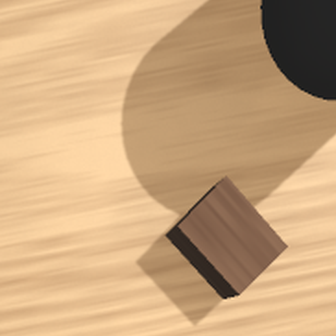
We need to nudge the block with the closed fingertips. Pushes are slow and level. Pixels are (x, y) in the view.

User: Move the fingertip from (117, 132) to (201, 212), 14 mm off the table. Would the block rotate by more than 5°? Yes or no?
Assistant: No
